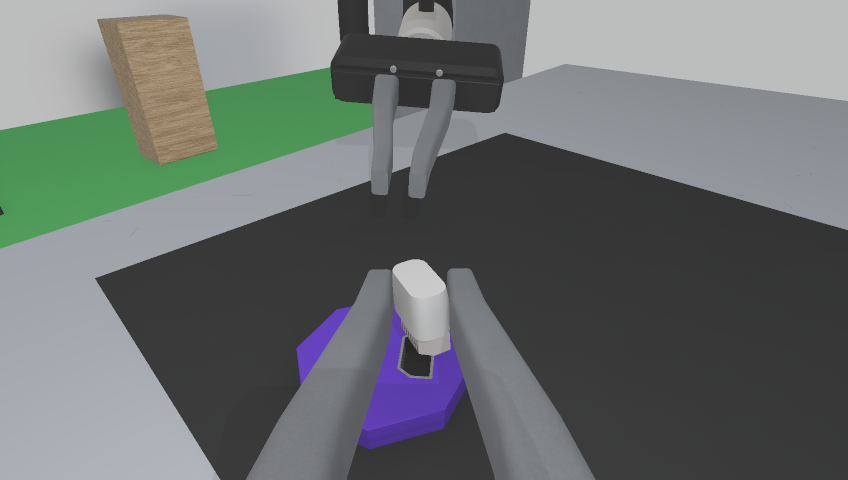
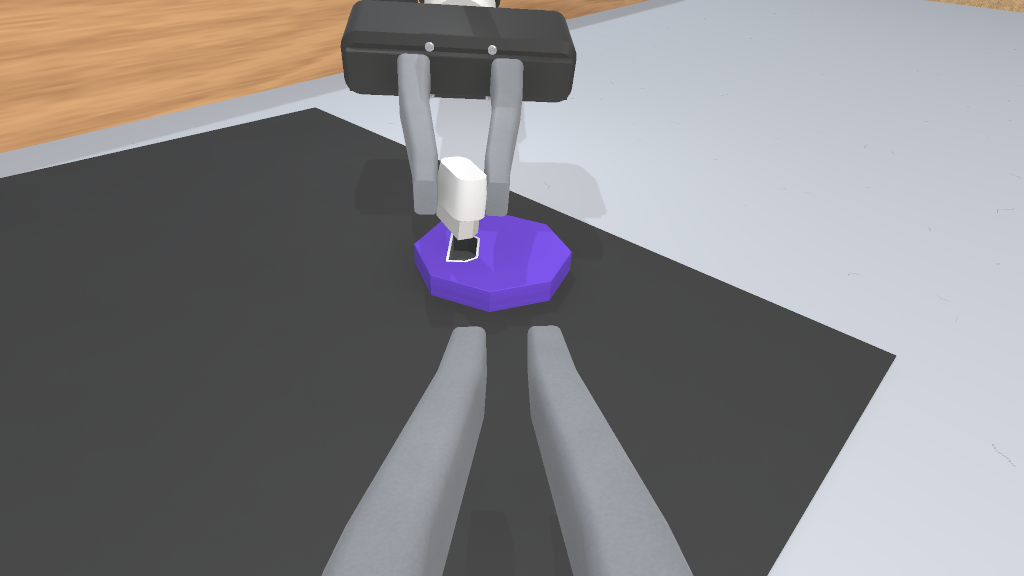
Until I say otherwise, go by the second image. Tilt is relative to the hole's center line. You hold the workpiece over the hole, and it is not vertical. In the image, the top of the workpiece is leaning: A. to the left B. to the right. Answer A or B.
B

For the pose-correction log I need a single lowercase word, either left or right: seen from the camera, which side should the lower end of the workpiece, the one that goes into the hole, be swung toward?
right

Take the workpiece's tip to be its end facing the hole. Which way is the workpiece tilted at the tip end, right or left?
Left

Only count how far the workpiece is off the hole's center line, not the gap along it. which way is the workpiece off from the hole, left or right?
left

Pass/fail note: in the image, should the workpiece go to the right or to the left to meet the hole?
To the right

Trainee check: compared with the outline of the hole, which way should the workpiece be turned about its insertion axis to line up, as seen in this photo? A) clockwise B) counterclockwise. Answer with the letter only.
A

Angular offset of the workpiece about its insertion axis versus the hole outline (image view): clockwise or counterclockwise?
counterclockwise

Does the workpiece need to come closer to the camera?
Yes.

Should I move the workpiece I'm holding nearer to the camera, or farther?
I should move it nearer.

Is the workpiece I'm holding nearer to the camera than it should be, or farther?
It's farther than it should be.
